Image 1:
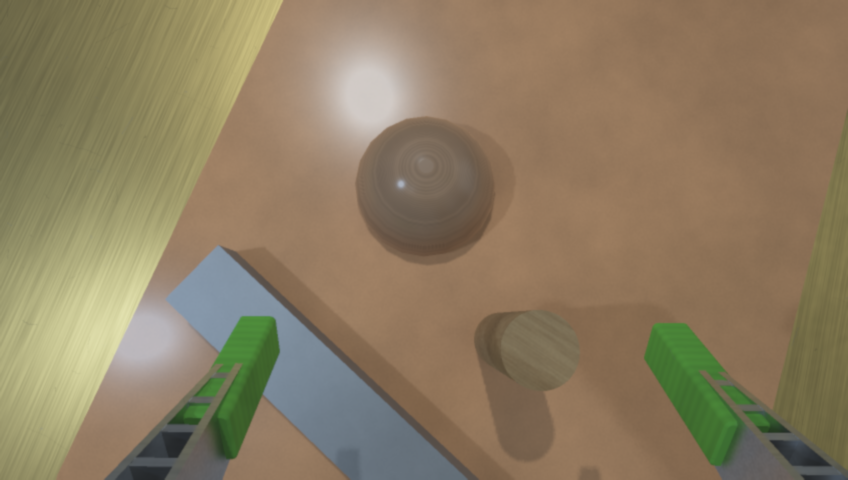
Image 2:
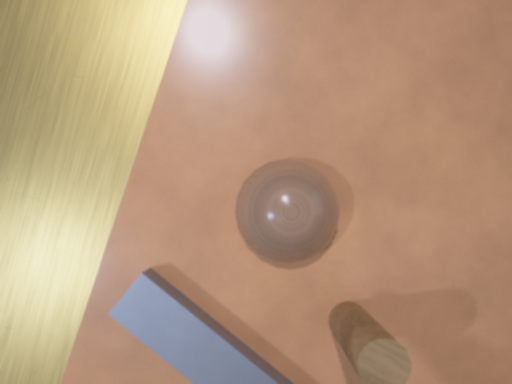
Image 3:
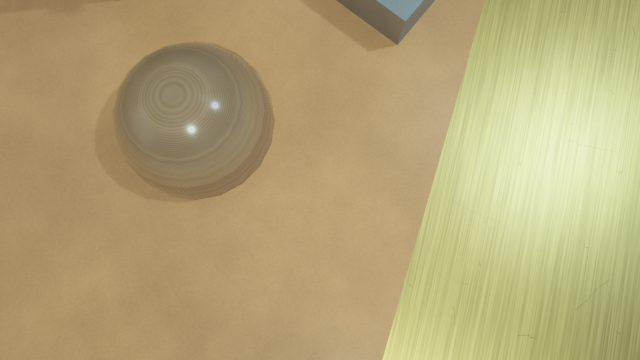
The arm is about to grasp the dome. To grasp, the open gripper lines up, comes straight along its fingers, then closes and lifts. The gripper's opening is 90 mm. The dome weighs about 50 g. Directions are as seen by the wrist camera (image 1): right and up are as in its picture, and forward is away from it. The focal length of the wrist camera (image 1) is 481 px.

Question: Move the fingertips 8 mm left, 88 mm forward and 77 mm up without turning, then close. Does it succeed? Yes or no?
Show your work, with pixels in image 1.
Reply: Open fingertips: [323, 114] and [533, 119]
Their height above the table: 37 mm
Way in: clear.
Between the pads: nothing. They close 5 mm to the side of it.
Answer: No
